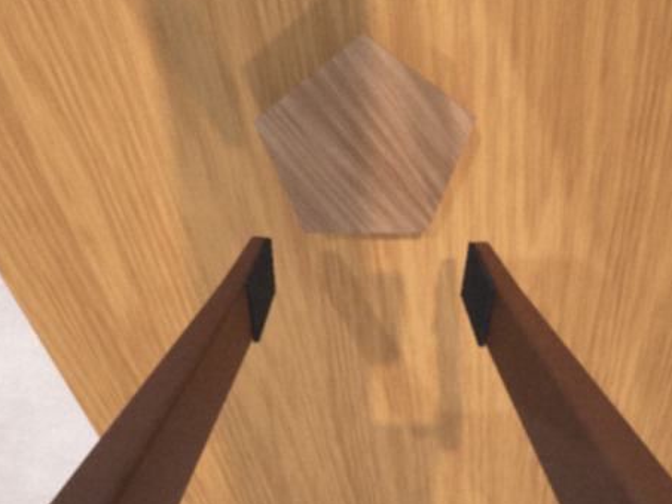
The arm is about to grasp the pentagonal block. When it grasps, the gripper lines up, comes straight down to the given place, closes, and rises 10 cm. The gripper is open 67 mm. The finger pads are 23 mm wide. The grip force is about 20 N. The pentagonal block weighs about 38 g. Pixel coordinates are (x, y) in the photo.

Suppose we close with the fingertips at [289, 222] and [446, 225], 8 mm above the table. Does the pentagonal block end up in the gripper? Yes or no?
Yes
